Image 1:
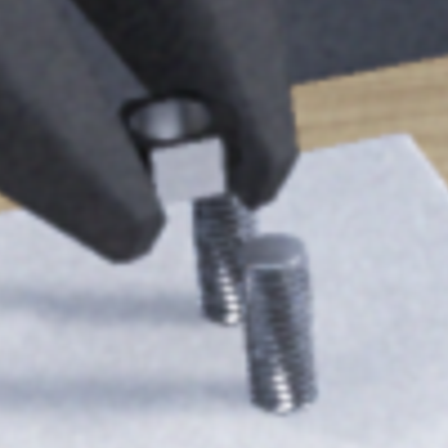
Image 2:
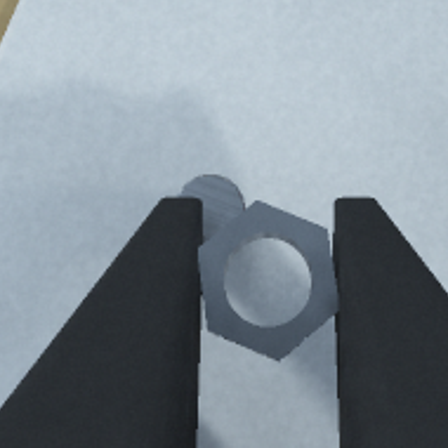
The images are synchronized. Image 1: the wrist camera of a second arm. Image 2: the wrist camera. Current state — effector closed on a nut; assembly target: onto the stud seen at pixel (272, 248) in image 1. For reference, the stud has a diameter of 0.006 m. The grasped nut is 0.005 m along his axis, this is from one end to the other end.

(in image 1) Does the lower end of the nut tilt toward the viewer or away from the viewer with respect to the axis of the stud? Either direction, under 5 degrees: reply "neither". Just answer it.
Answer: neither
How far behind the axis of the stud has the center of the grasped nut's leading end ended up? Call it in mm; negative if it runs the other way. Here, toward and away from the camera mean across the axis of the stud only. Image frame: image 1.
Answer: 2.2
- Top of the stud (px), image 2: [209, 210]
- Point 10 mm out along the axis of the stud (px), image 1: [263, 140]
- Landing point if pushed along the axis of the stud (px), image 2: [268, 288]
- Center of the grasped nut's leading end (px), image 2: [268, 283]
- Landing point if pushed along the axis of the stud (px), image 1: [183, 243]
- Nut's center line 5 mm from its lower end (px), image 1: [171, 120]
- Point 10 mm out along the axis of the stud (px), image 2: [204, 196]
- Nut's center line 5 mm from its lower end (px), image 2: [268, 278]
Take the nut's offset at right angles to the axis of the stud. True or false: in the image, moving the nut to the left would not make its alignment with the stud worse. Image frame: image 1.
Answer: False
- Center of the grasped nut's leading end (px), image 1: [176, 175]
